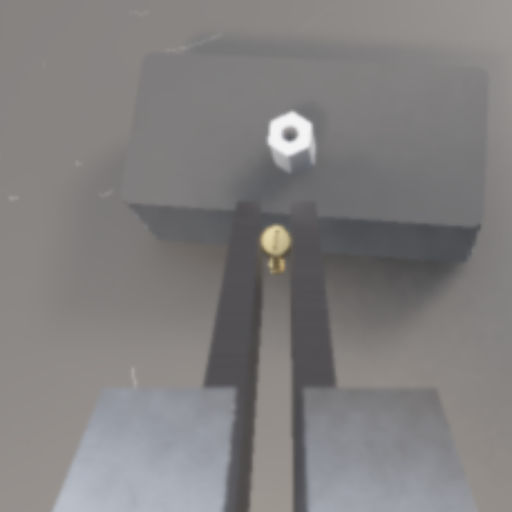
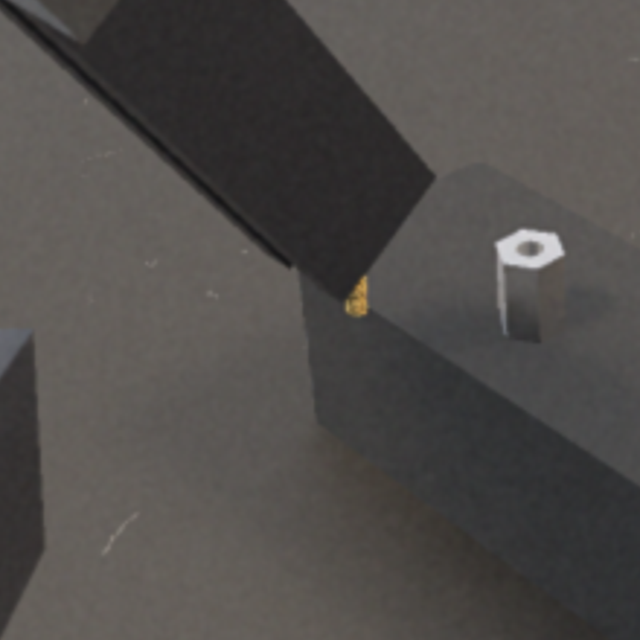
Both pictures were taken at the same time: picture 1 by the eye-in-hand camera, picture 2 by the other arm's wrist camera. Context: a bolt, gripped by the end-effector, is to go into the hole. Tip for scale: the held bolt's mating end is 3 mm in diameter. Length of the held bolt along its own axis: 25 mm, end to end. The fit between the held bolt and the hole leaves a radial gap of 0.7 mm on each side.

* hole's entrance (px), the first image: (290, 133)
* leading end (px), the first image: (277, 268)
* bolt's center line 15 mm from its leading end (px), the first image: (276, 252)
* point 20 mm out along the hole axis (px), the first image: (280, 98)
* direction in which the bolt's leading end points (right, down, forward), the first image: [0.00, 0.29, 0.96]
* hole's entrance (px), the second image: (529, 248)
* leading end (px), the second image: (356, 310)
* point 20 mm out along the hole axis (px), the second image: (525, 133)
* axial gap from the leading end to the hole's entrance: 6 mm
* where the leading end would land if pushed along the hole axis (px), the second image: (360, 347)
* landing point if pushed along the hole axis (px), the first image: (280, 275)

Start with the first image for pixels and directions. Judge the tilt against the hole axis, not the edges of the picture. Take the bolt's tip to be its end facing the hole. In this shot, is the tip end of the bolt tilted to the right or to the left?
It's tilted to the left.

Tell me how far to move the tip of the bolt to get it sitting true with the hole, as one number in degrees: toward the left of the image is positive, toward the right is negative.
-5°

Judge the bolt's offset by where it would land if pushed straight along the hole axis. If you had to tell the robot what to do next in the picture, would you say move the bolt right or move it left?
I'd say move it right.

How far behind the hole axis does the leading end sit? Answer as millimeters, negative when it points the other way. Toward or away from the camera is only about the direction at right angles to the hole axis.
-31

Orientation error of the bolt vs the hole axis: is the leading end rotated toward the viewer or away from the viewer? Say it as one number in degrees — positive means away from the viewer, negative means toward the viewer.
4

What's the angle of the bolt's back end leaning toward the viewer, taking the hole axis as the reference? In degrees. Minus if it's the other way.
4
